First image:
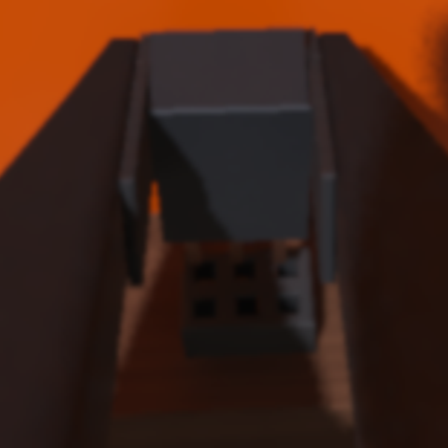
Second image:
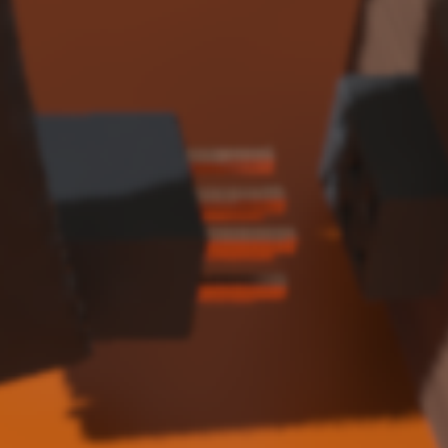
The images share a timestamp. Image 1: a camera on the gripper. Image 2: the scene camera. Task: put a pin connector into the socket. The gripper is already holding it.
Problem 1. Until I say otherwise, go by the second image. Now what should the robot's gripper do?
Move the pin connector 2.7 mm toward the top of the picture and 1.4 mm toward the viewer. Then slide it straight in.
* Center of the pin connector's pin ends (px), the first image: [236, 239]
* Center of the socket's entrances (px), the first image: [246, 286]
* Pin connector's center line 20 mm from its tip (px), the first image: [231, 136]
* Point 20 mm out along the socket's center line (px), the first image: [234, 190]
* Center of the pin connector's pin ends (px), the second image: [277, 223]
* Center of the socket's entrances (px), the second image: [349, 187]
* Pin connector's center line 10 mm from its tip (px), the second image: [160, 225]
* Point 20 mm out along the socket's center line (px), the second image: [115, 198]
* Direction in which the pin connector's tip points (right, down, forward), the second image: [1.00, -0.02, 0.07]
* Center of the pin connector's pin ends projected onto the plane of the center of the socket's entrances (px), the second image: [345, 220]
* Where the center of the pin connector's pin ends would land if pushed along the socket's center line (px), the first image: [239, 266]
